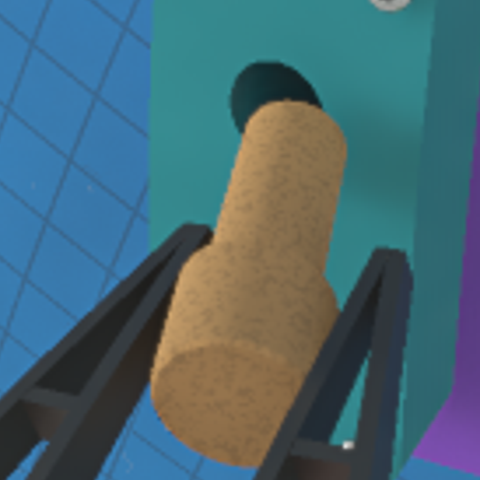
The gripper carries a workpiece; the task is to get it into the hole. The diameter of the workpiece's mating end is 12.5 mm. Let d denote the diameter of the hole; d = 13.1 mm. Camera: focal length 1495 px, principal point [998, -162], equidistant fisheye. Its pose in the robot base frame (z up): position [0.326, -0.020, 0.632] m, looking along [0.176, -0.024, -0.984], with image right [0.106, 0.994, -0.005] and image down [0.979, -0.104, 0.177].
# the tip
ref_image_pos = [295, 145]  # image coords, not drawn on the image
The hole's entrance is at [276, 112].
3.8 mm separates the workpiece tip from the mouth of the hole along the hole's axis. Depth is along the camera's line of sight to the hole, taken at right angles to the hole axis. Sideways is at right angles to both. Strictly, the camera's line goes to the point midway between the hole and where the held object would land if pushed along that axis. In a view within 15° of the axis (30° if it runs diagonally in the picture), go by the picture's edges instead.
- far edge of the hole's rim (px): [243, 139]
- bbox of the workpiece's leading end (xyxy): [244, 100, 346, 188]
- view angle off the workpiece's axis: 36.0°
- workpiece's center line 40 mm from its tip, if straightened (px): [121, 296]
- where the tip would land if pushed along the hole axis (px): [308, 134]
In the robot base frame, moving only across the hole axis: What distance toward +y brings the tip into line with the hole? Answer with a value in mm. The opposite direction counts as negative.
-3.8
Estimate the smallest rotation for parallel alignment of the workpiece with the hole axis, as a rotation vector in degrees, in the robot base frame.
[14, -15, 0]
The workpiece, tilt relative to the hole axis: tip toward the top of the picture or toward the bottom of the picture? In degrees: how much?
up, 19.5°
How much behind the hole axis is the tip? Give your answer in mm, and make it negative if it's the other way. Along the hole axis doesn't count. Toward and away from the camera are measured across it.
-1.8
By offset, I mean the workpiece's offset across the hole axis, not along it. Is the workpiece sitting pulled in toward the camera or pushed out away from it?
Pulled in toward the camera, 1.8 mm.
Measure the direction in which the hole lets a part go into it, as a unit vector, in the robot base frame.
[0.00, 0.00, -1.00]
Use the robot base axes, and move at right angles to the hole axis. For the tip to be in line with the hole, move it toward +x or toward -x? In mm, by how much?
-x, 2.9 mm
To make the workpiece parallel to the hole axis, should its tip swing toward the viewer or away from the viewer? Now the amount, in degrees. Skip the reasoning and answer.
toward, 4.5°
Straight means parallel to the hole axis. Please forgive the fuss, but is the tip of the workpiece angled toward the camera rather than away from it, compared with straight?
No
